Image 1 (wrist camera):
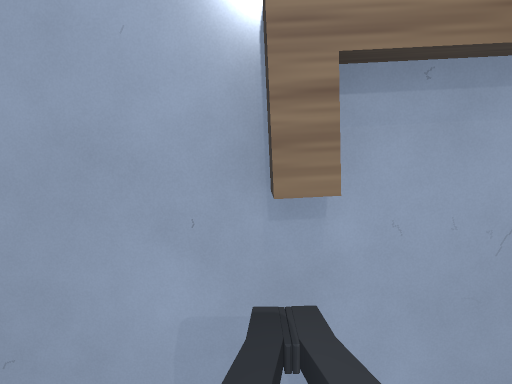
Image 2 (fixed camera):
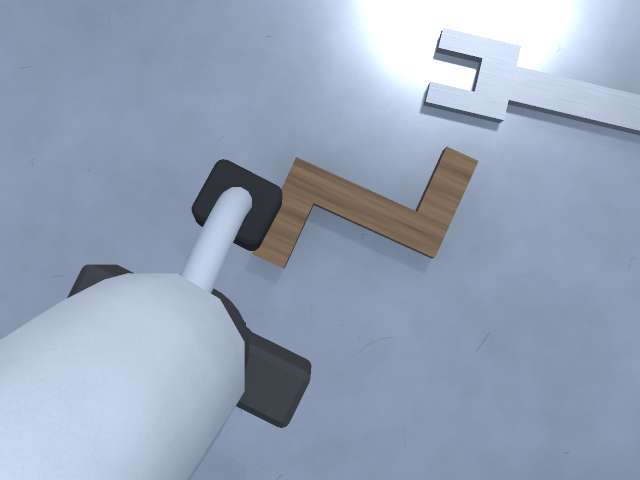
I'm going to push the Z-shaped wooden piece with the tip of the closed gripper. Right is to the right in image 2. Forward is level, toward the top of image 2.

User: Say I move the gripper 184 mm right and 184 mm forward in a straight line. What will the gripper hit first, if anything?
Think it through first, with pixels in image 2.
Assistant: Path of the gripper's tip: (226, 321) to (533, 14)
Height above the table: 12 mm to 12 mm
After 42 mm, a finger hits the Z-shaped wooden piece at (260, 256).
Answer: The Z-shaped wooden piece
